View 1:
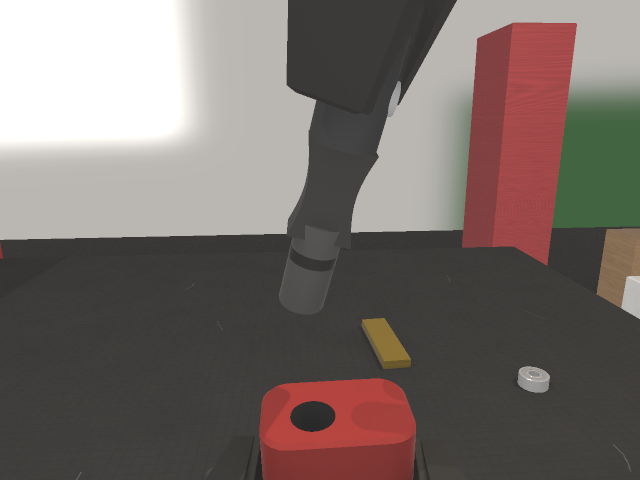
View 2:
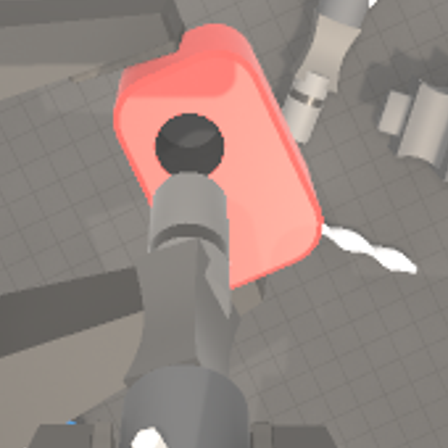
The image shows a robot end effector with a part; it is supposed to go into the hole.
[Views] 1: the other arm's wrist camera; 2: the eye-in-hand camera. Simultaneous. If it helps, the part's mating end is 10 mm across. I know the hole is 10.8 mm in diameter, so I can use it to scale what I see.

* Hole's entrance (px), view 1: (312, 415)
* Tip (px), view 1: (300, 301)
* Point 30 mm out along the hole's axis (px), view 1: (309, 301)
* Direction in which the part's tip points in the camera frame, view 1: [-0.24, 0.87, 0.42]
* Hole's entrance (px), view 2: (189, 147)
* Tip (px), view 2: (189, 202)
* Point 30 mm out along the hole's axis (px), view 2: (191, 218)
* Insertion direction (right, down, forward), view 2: [0.03, -0.13, 0.99]
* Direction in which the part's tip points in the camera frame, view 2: [0.05, -0.40, 0.91]
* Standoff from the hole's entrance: 29.7 mm
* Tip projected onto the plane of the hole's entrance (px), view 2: (188, 134)
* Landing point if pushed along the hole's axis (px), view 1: (304, 414)
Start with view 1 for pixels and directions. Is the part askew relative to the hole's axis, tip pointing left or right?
Left
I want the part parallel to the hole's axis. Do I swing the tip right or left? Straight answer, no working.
Right
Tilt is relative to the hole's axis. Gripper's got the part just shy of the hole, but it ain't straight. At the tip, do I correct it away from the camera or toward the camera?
Toward
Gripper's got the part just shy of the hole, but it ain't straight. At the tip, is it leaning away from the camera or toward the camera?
Away
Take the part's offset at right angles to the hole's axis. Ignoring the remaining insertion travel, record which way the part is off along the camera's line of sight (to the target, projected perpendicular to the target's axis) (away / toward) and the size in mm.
Away, 0.7 mm
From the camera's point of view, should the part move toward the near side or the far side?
Toward the near side.
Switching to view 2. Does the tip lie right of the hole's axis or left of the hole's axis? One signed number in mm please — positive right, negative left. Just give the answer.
-0.1
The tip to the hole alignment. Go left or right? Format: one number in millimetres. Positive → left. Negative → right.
-0.1
